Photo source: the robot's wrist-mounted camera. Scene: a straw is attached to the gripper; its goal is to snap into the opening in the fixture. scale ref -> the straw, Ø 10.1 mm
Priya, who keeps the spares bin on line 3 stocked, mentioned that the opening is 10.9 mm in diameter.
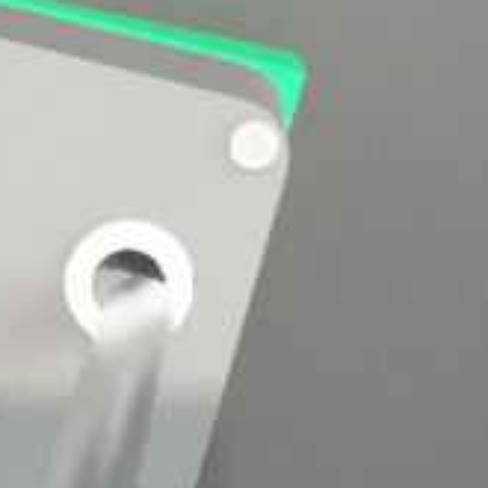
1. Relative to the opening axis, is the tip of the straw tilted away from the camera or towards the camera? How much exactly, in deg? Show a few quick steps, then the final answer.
Tip at (140, 310)
50 mm back along its center line: (102, 443)
If it were straight, that would be at (114, 433)
The difference has a component of 12.6 px away from the camera
At about 8.15 px/mm, that's 12.6 / 8.15 = 1.5 mm
Its tail end leans asin(1.5 / 50) = 2° that way, so its tip points towards the camera
So: towards, 2 deg

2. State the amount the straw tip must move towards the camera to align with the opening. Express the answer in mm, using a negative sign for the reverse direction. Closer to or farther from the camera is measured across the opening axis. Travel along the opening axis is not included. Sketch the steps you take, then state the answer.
Tip at (140, 310), opening at (128, 285)
Gap along the axis ≈ 0.8 mm
Pushed straight in, it lands at (140, 308)
Its miss has a component of 20.1 px away from the camera
Scale that way ≈ 6.81 px/mm
Offset = 20.1 / 6.81 = 3.0 mm
So: 3.0
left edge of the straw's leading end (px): (105, 302)
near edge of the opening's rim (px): (136, 249)
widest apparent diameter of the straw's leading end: 71 px
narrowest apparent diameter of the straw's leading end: 67 px
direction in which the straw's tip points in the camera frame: [0.16, -0.36, 0.92]
